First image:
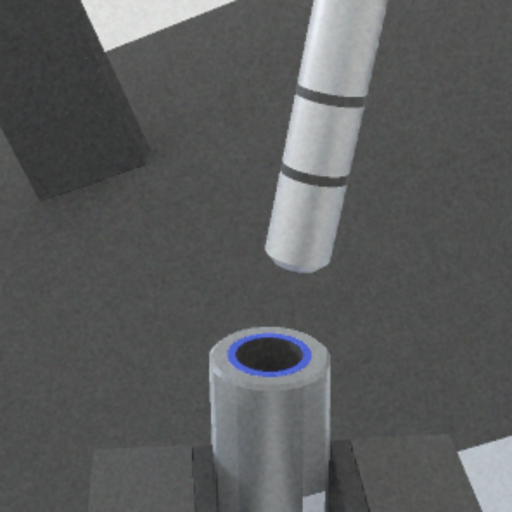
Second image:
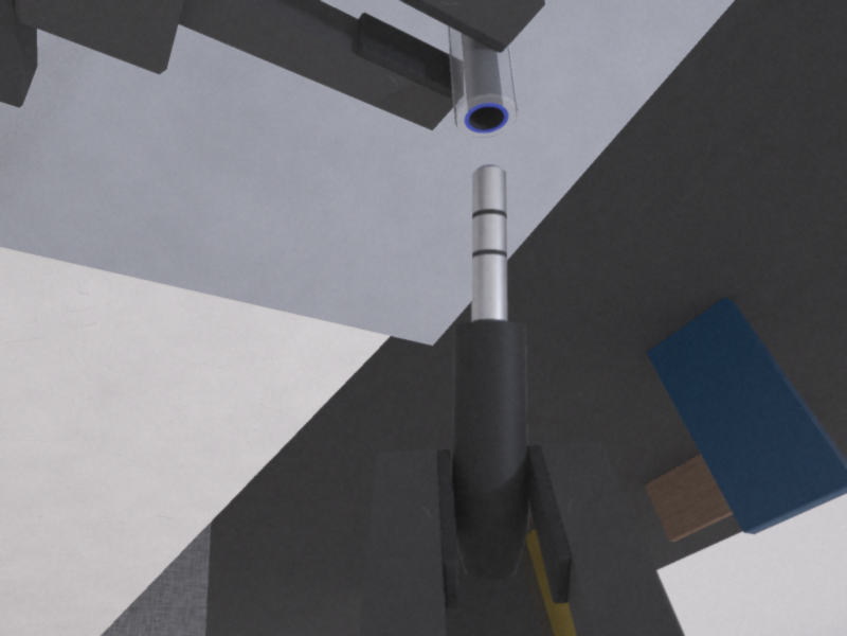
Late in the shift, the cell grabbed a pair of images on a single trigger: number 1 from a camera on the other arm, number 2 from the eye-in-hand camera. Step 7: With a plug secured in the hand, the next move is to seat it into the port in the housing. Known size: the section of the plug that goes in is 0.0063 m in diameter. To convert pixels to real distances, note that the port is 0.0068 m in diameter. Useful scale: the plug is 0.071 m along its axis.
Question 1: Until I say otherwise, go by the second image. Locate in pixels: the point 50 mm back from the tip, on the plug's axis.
x=489, y=441

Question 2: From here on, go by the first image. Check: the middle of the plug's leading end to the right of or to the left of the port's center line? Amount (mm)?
right, 3 mm

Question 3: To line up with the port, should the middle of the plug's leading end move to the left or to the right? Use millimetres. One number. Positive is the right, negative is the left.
-3

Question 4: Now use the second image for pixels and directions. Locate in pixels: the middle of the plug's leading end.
x=489, y=169

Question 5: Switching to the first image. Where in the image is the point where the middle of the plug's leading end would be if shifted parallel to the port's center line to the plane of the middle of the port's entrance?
x=295, y=343

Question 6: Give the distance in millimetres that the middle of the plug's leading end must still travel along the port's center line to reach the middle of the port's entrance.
9 mm

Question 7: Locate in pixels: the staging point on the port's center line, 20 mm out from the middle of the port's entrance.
x=266, y=164

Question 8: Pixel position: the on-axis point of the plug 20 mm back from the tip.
x=337, y=61

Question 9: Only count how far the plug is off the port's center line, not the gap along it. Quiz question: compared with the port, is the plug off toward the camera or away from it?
Away from it

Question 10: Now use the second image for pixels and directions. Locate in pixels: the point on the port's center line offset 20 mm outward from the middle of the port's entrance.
x=495, y=210

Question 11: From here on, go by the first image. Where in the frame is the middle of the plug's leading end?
x=295, y=263

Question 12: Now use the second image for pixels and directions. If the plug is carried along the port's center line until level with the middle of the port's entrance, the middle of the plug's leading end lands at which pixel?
x=485, y=130

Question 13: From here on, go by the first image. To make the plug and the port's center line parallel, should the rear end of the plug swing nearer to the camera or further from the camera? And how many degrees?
nearer, 4°

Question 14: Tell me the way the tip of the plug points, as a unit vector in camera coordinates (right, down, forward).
[-0.14, 0.93, 0.34]

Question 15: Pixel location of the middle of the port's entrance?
x=269, y=354

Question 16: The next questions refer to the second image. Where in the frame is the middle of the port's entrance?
x=486, y=118

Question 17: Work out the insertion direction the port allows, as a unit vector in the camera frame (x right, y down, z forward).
[-0.04, -0.93, 0.37]

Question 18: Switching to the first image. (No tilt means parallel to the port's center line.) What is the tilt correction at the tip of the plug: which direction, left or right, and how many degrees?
Right, 11°

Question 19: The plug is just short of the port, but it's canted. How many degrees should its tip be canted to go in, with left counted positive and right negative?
-11°

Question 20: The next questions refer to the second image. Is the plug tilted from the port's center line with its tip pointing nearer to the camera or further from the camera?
nearer

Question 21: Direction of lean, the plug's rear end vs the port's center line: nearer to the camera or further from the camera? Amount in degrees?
further, 10°
